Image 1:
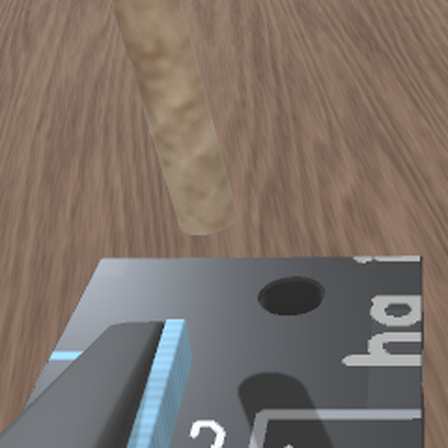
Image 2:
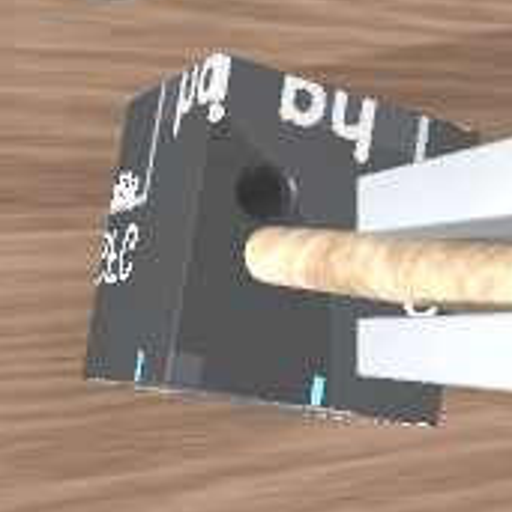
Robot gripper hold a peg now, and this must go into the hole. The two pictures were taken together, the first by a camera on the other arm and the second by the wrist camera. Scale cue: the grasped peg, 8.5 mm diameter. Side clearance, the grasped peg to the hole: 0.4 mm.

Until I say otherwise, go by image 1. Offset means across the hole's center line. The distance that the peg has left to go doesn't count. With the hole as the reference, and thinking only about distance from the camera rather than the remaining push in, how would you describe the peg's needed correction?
Closer to the camera
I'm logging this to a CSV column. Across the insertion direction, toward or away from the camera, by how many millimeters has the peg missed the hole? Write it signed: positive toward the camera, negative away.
-4.8
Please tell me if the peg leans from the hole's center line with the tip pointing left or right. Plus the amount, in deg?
6° right
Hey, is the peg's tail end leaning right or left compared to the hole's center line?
left
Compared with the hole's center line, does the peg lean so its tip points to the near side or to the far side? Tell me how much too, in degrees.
0°
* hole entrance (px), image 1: (291, 295)
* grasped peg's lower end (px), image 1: (208, 219)
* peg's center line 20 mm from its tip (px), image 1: (173, 95)
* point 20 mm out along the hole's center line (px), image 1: (280, 179)
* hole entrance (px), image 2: (265, 192)
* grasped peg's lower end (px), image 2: (271, 254)
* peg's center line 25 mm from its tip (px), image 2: (347, 262)
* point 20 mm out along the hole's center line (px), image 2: (320, 177)
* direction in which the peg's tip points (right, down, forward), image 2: [-0.52, -0.11, 0.85]
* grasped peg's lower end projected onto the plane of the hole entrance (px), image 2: (240, 260)
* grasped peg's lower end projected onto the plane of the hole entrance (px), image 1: (218, 287)
